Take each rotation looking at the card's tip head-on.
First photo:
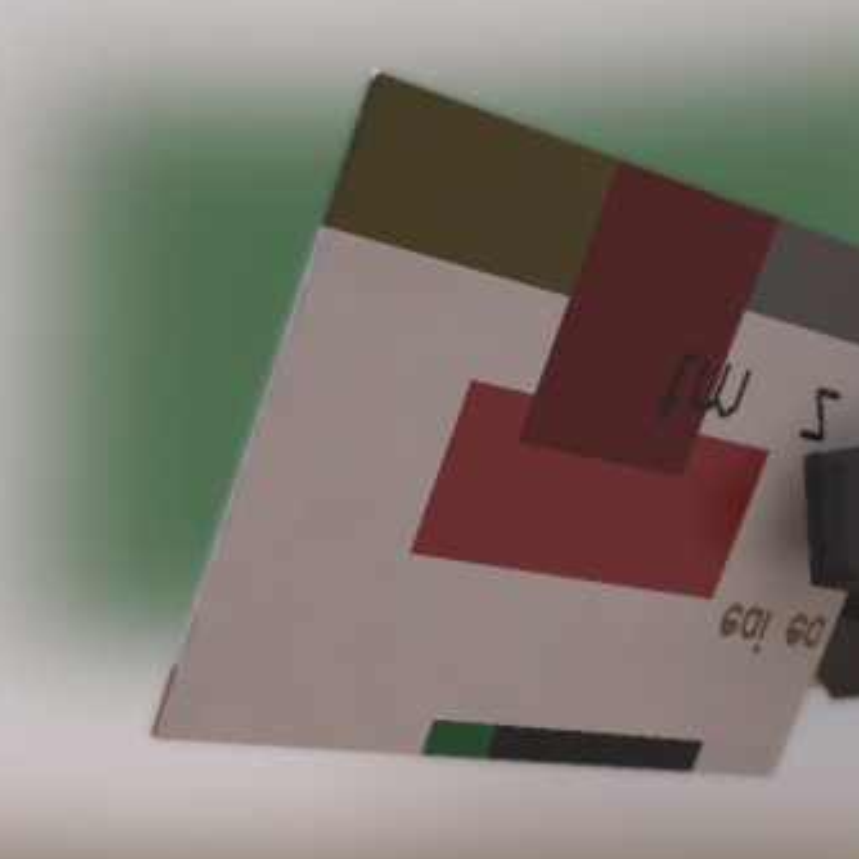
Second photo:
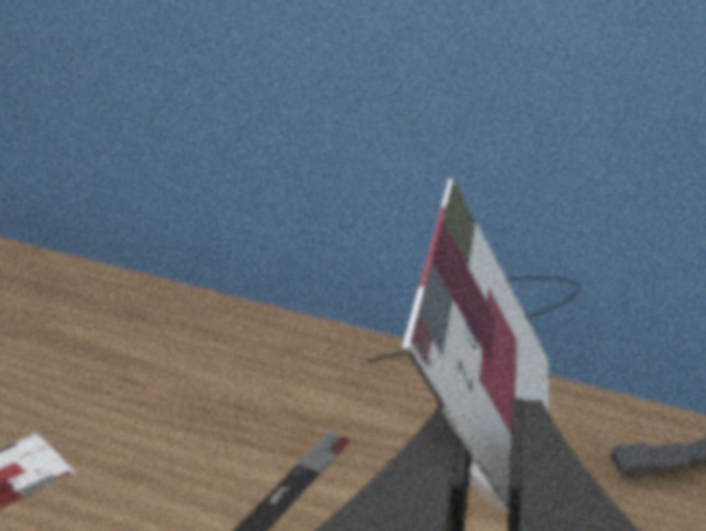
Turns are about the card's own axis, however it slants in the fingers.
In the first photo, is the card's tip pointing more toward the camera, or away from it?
Toward

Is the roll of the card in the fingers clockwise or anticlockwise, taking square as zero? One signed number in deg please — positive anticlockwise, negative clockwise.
-28.3

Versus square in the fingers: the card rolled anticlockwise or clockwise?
Clockwise
